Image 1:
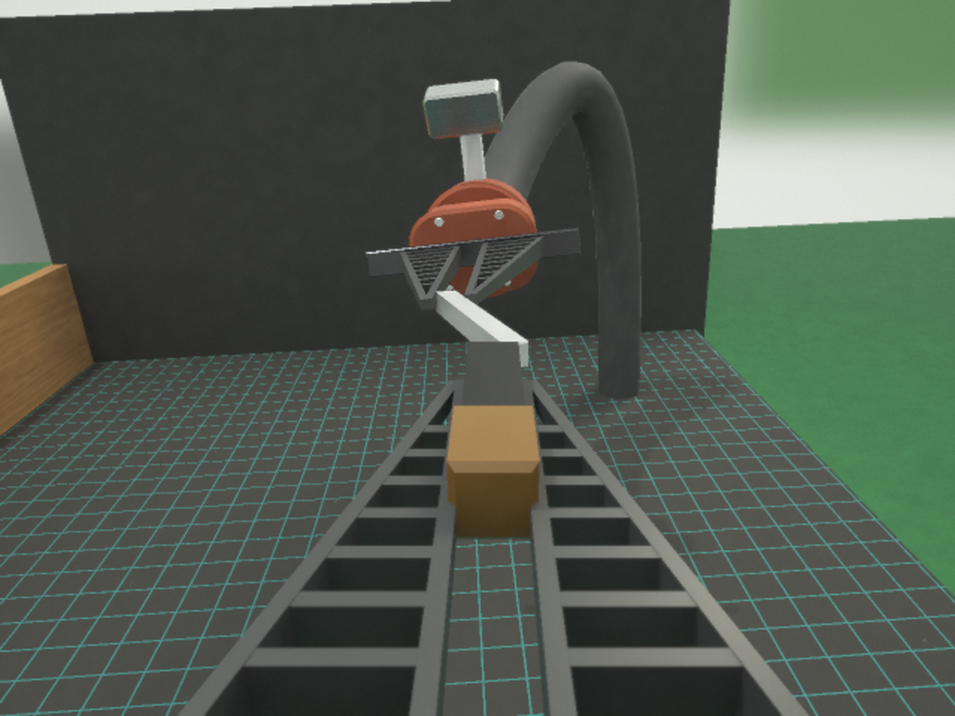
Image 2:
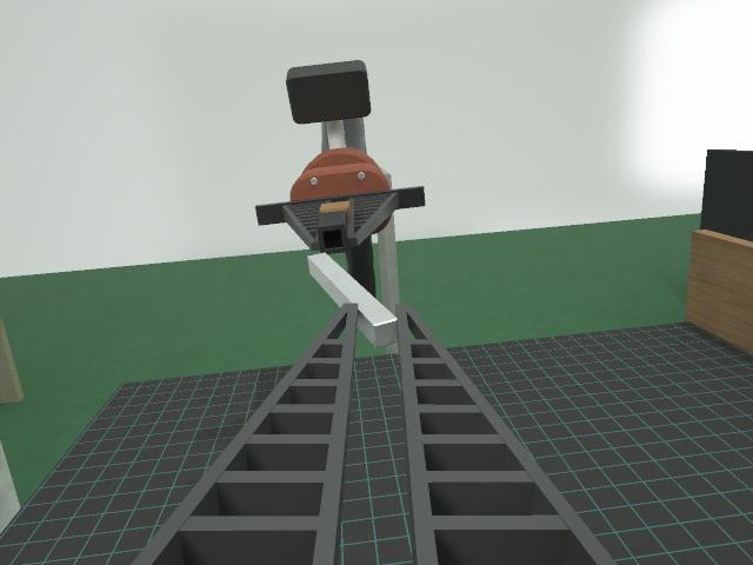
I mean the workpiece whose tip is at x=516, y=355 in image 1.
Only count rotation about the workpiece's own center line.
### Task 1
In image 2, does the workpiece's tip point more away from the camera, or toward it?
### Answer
away
